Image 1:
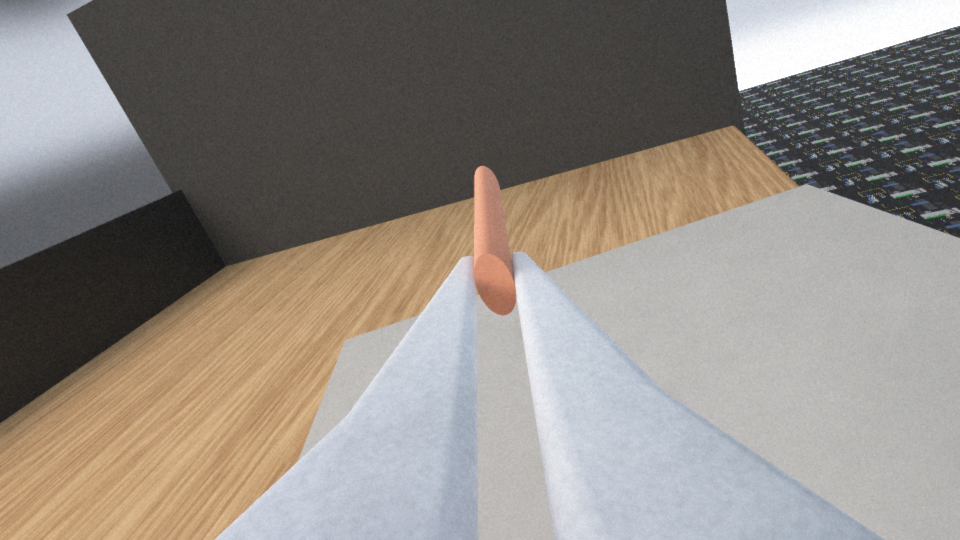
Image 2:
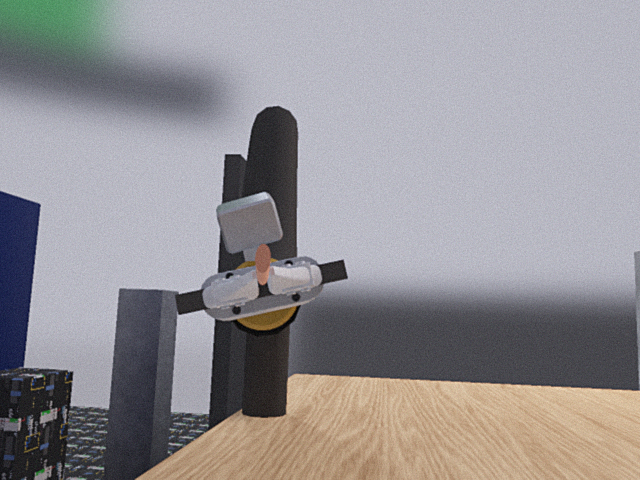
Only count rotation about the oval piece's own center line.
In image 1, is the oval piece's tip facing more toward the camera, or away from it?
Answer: away

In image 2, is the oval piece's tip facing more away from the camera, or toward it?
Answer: toward

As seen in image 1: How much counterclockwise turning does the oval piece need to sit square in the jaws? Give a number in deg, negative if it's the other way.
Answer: -14.4
